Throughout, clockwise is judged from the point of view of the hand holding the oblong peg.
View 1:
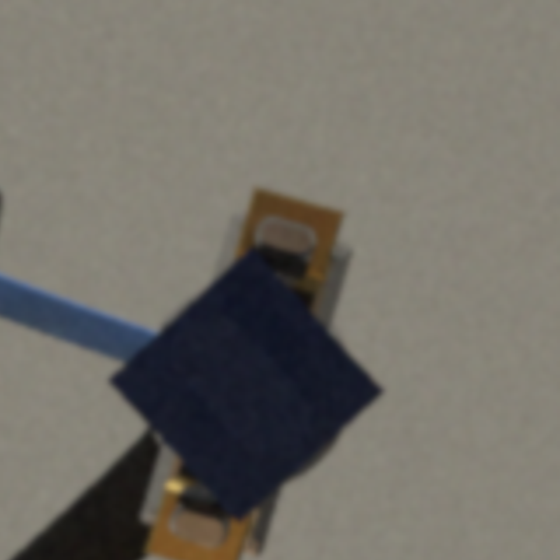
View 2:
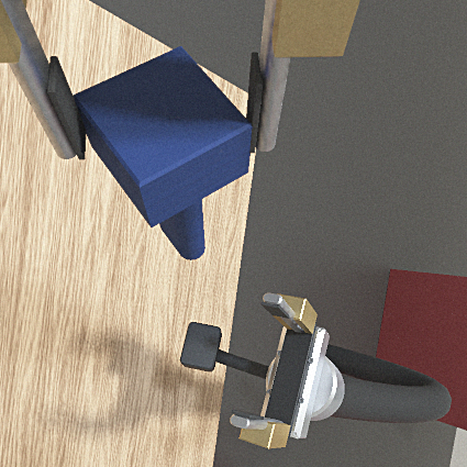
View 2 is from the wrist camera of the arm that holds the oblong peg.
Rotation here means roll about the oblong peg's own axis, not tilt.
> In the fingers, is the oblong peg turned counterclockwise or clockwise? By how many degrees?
Counterclockwise, 31°
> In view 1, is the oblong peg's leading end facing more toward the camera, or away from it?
Toward
